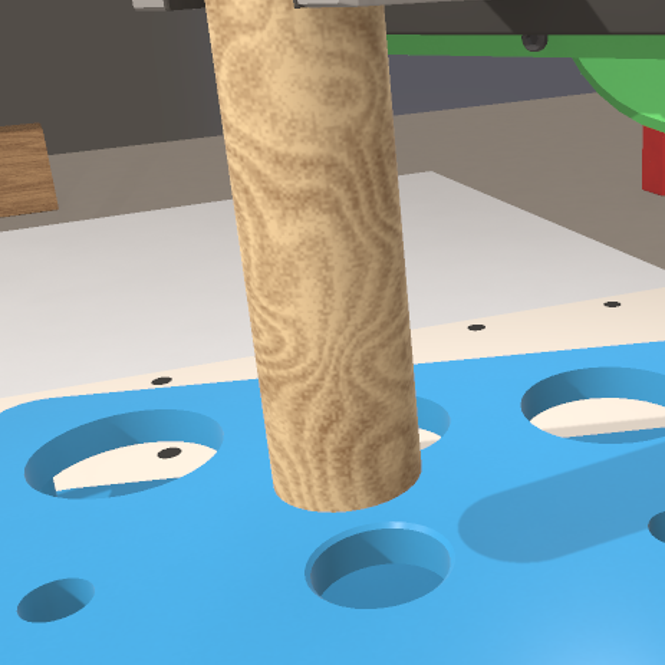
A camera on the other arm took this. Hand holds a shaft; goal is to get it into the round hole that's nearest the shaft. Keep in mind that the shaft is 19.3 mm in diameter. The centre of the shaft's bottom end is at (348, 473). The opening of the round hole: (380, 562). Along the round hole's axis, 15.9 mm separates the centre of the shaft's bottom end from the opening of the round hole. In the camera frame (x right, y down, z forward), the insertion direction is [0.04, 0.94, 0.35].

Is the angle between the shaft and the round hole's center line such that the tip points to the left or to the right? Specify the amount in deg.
0 degrees
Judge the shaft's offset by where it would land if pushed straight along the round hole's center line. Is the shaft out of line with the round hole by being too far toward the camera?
Yes
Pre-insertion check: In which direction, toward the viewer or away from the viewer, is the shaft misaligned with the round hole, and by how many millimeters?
Toward the viewer, 2.5 mm
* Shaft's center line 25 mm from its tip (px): (328, 293)
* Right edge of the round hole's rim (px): (449, 552)
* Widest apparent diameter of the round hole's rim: 141 px
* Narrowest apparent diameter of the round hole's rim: 79 px
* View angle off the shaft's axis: 62 degrees
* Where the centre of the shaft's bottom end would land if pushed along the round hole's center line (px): (359, 575)
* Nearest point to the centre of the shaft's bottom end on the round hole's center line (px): (370, 461)
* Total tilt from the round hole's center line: 0 degrees
